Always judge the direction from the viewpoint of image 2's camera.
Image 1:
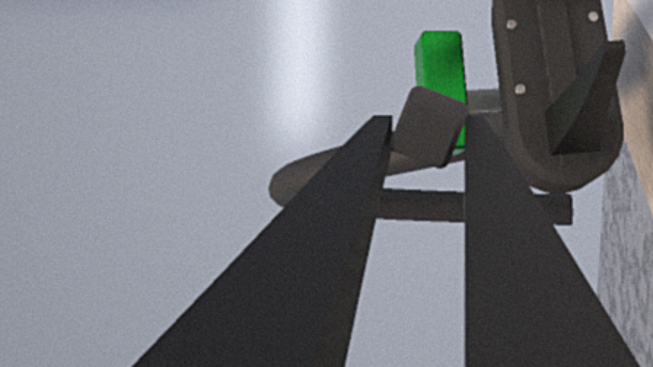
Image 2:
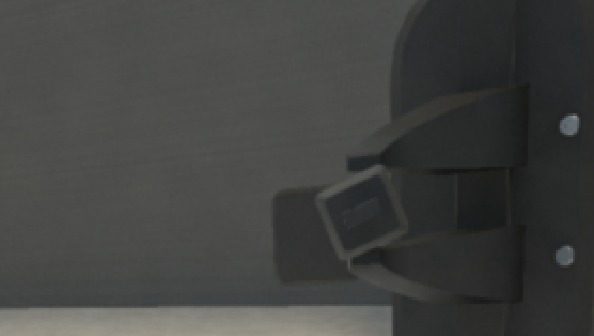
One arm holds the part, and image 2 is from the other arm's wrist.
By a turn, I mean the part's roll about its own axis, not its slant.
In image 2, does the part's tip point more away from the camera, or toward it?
toward
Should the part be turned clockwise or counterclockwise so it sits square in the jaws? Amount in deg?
clockwise, 21°
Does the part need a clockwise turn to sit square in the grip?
yes
